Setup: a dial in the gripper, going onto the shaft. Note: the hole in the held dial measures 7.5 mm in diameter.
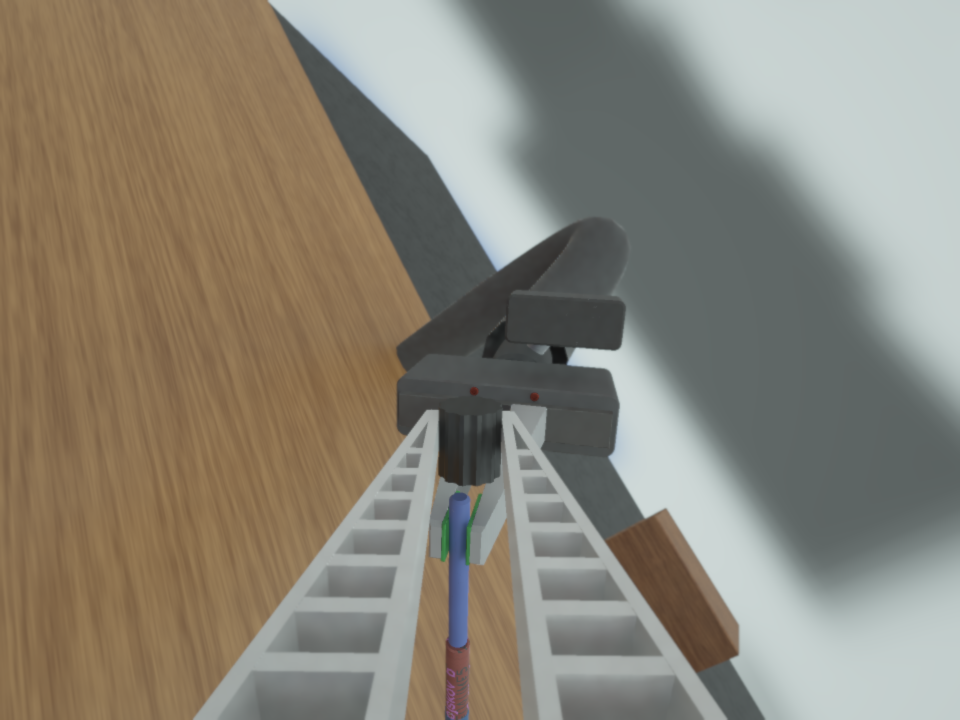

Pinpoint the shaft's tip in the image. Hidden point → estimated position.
[459, 496]

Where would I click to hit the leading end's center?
[469, 472]

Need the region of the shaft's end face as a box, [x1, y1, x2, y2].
[452, 492, 467, 501]

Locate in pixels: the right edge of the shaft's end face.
[467, 496]

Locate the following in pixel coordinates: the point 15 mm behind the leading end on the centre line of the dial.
[470, 430]

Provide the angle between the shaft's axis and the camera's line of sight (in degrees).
55.4

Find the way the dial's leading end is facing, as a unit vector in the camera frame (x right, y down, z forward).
[-0.02, 0.98, 0.22]

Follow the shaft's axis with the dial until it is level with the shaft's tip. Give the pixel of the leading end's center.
[468, 493]

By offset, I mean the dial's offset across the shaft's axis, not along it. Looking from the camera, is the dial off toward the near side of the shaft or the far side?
Far side

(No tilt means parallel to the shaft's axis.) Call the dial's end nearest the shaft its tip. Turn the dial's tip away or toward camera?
away

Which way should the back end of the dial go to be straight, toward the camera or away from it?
Toward the camera, by 6.9°.

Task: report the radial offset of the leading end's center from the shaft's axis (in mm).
3.7
